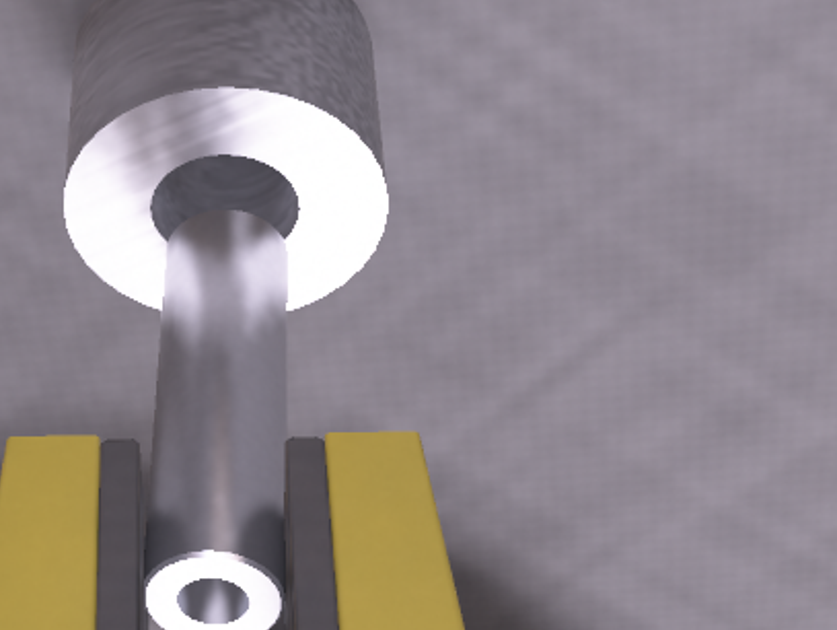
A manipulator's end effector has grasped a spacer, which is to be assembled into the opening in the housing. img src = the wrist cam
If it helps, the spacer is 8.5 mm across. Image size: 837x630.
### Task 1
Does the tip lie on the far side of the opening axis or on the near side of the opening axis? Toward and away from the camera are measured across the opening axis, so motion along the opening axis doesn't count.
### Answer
Far side
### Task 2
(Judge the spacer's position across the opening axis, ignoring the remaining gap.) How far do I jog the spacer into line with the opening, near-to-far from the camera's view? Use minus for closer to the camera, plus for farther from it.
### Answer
-4.0 mm
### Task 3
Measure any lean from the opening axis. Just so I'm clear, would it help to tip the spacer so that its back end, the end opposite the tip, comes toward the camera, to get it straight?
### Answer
No
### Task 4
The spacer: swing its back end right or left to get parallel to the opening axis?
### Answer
Right
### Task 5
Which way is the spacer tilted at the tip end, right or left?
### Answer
Right
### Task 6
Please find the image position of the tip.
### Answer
x=226, y=254
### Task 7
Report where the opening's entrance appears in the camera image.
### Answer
x=224, y=209
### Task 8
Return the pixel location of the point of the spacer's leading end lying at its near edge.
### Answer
x=226, y=209
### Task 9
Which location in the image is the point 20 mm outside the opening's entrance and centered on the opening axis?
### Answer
x=228, y=438
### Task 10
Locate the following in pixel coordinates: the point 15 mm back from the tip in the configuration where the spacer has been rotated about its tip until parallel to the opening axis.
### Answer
x=229, y=423
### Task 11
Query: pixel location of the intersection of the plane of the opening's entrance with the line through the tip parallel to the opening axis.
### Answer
x=226, y=250
